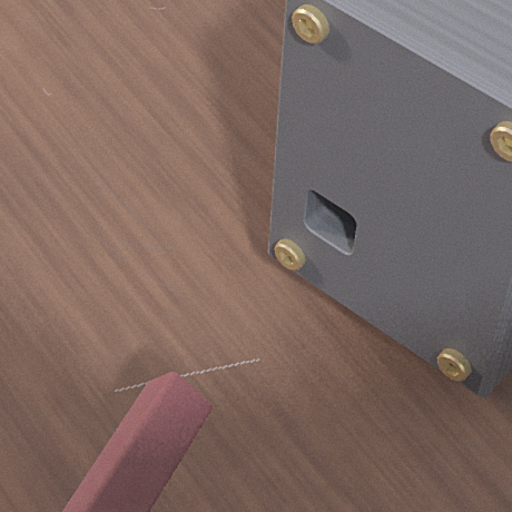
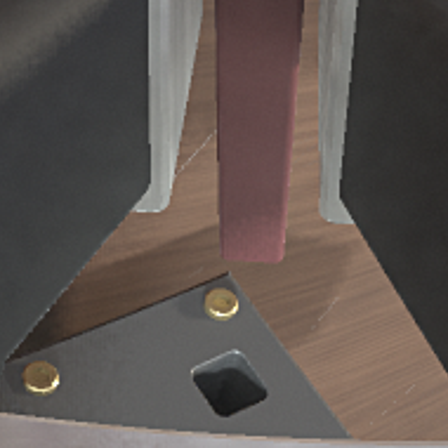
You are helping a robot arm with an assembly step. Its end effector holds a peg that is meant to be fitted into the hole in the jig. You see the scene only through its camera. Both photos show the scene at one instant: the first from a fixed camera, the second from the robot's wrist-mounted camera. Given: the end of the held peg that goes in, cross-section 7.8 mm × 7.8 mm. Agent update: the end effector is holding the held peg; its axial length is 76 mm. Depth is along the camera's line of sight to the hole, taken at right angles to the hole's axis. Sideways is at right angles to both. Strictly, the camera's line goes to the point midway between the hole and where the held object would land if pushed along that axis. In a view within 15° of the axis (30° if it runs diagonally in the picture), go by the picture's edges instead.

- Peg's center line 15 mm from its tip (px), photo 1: (124, 482)
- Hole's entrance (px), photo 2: (229, 383)
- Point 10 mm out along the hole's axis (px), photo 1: (286, 263)
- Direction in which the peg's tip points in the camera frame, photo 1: [0.43, -0.65, 0.62]
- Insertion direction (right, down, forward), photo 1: [0.63, -0.57, 0.53]
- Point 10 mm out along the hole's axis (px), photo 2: (242, 350)
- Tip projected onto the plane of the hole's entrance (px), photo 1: (334, 244)
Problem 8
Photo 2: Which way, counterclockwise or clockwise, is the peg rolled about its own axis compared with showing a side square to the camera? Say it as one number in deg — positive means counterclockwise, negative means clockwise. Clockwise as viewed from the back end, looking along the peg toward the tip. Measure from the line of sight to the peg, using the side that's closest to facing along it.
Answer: -2
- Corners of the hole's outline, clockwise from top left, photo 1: (307, 187), (356, 219), (351, 257), (303, 226)
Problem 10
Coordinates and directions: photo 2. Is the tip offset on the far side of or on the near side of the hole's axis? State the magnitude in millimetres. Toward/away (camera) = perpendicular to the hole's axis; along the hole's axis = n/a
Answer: Far side, 1.7 mm
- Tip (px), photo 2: (252, 233)
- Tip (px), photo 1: (179, 395)
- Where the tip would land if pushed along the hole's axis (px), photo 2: (207, 364)
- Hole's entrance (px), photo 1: (329, 222)
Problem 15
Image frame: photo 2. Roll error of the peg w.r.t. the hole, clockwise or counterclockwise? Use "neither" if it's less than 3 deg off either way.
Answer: Clockwise
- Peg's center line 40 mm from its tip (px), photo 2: (259, 34)
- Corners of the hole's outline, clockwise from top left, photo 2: (188, 371), (238, 348), (271, 394), (220, 419)
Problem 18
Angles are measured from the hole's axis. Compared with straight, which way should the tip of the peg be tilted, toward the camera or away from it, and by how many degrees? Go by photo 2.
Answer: Toward the camera, 11°
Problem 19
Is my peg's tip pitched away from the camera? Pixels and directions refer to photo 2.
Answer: Yes.
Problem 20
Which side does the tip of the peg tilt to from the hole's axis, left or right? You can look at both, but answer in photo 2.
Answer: Right
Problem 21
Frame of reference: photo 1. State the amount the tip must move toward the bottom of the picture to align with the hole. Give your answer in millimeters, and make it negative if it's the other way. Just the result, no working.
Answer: -2.8
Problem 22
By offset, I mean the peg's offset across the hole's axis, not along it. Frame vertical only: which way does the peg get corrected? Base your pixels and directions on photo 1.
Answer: Toward the top
